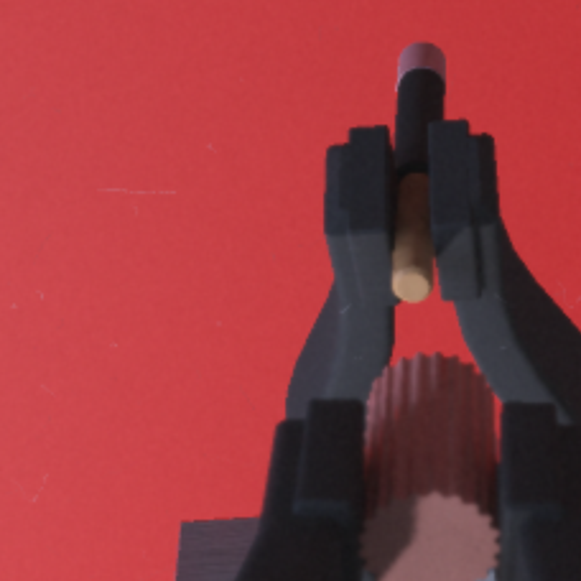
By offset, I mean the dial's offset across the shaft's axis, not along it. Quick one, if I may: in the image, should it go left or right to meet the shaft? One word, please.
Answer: left
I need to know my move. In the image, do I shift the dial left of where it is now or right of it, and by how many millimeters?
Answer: Left of it, 2.7 mm
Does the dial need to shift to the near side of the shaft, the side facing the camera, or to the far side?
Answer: far
